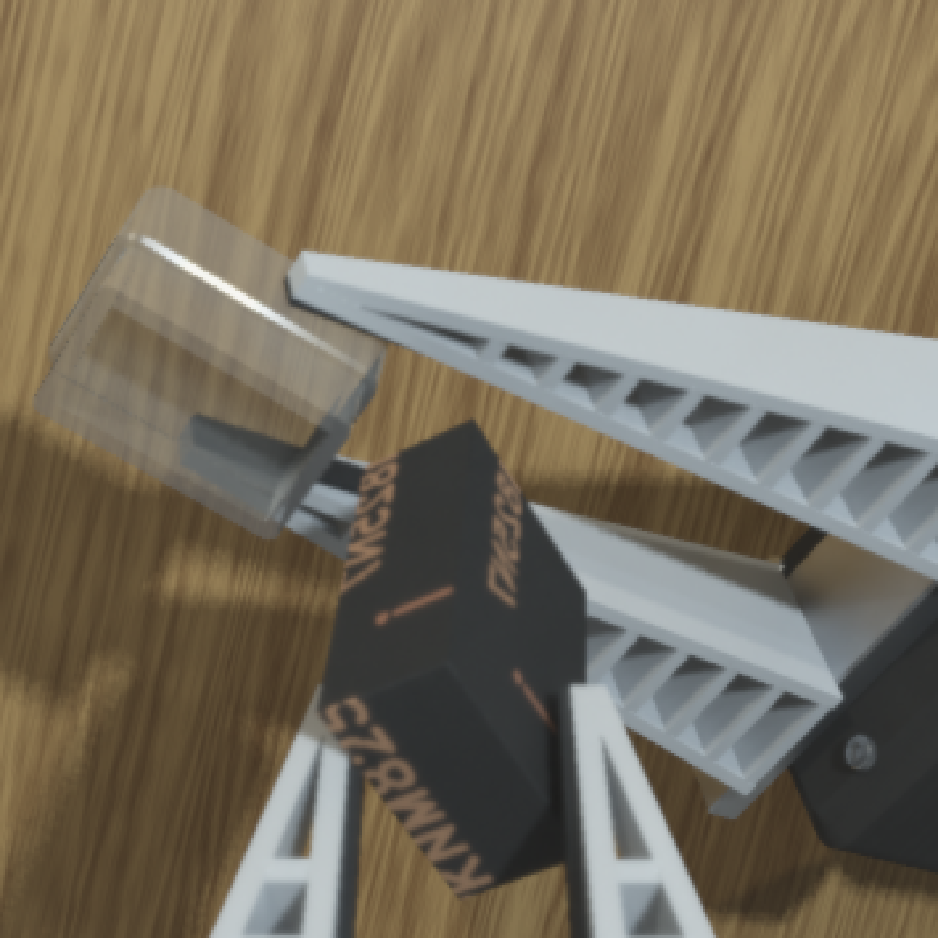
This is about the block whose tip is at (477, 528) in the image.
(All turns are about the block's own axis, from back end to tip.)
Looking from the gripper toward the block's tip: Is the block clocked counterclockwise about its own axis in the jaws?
Yes
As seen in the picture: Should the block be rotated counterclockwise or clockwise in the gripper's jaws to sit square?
Clockwise
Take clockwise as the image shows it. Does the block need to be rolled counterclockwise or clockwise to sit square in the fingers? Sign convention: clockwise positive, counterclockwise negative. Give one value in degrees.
30
